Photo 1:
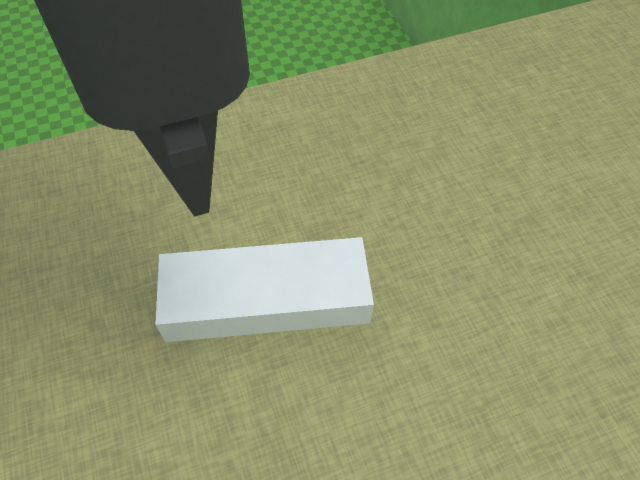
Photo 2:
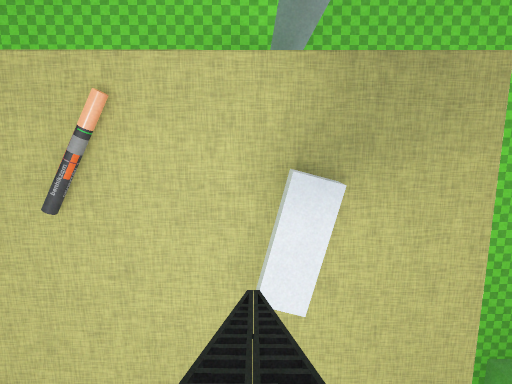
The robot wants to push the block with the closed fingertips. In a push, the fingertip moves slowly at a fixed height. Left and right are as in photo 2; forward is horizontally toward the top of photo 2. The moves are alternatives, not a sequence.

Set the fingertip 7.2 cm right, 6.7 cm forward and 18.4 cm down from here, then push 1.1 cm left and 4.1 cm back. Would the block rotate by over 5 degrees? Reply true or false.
false

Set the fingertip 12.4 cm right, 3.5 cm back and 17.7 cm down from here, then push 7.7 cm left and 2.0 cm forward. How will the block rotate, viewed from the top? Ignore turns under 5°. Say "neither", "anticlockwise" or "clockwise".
anticlockwise

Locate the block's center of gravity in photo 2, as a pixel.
(297, 242)

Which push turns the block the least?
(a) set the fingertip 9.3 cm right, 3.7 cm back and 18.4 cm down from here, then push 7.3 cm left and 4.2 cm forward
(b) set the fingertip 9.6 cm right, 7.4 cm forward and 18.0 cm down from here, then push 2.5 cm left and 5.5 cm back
(b)

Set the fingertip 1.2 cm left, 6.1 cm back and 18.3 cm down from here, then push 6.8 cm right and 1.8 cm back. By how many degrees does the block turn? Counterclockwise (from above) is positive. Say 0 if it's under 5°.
36

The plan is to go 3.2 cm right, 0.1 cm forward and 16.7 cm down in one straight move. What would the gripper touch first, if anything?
The block

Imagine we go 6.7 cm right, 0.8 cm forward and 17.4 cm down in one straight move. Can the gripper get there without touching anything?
No

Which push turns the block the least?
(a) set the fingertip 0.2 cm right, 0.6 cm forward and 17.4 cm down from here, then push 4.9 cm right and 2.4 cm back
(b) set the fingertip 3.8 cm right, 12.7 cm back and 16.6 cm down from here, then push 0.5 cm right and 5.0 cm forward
(b)
